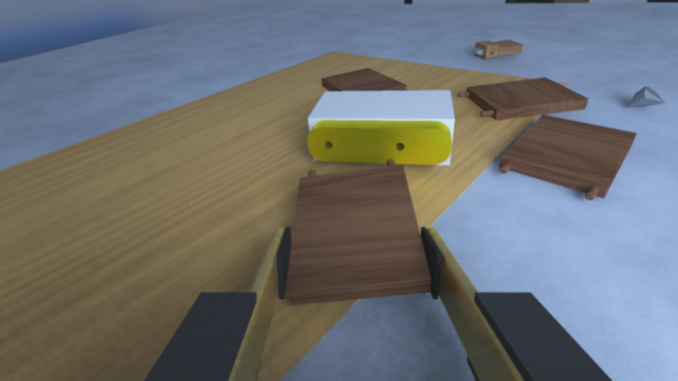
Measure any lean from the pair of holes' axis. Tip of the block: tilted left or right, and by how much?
Left by 12°

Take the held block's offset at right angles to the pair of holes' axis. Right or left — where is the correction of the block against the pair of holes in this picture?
Right

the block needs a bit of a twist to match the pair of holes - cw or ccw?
cw

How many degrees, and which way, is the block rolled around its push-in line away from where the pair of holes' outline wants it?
4° counterclockwise.

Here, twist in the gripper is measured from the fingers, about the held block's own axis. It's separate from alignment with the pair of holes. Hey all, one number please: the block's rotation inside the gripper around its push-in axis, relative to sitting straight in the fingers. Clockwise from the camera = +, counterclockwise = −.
-9°
